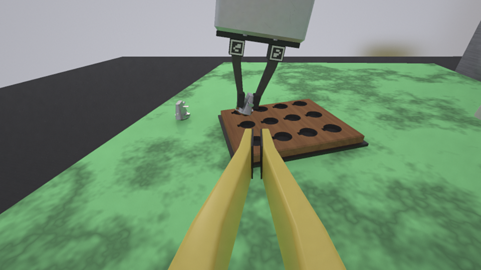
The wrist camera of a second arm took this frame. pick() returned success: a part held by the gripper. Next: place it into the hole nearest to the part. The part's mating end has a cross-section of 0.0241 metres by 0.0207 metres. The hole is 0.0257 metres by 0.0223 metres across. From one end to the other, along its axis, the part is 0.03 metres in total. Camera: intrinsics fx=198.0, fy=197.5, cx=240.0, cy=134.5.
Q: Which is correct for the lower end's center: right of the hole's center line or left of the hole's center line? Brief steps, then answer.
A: Lower end at (243, 114), hole at (247, 124)
Gap along the axis ≈ 12.0 mm
Pushed straight in, it lands at (244, 122)
Its miss has a component of 3.2 px left
Scale that way ≈ 0.71 px/mm
Offset = 3.2 / 0.71 = 4.5 mm
=> Left
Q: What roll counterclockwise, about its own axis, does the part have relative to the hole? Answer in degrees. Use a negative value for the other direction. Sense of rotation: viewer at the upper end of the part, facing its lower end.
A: -7
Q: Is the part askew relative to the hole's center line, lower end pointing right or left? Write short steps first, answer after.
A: Lower end at (243, 114)
20 mm back along its center line: (248, 101)
If it were straight, that would be at (243, 101)
The difference has a component of 5.1 px right
At about 0.75 px/mm, that's 5.1 / 0.75 = 6.8 mm
Its upper end leans asin(6.8 / 20) = 20° that way, so its lower end points left
=> Left
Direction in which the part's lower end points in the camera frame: [-0.30, 0.86, 0.41]
